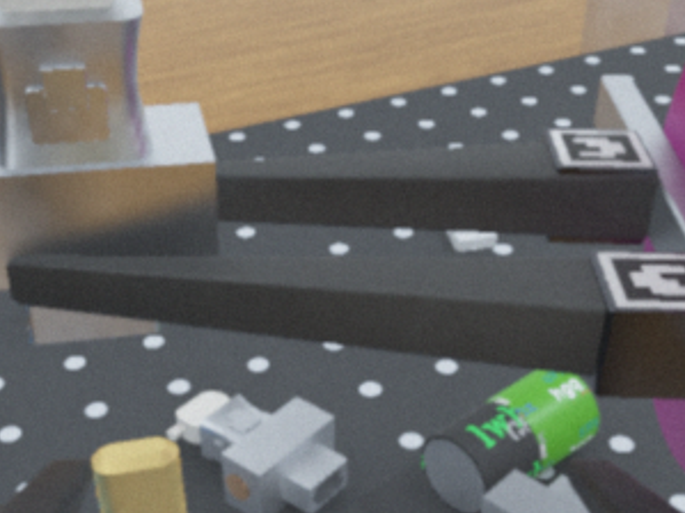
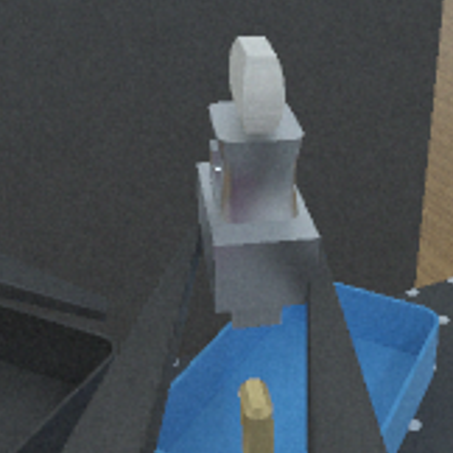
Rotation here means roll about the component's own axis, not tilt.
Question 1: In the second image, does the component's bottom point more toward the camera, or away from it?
Away
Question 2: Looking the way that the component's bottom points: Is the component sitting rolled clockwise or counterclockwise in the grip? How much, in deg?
13° counterclockwise
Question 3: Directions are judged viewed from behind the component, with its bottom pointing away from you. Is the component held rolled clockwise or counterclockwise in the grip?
Counterclockwise
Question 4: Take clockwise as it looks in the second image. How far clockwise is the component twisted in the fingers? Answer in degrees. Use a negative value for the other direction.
-13
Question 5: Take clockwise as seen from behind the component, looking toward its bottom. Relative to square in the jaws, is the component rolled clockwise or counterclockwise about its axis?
Counterclockwise
